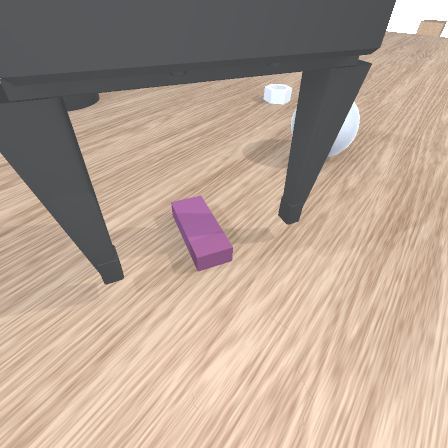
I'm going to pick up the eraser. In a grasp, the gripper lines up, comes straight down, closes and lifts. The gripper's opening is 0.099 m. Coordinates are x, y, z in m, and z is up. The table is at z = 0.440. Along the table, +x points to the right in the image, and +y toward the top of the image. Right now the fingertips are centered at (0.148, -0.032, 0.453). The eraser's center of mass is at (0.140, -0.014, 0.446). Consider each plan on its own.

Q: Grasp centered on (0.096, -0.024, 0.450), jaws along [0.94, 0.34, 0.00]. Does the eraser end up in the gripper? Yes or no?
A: No

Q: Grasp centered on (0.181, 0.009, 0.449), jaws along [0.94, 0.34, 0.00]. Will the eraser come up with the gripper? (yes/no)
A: no

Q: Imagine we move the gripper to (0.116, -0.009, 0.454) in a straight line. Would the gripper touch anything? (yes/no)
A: no
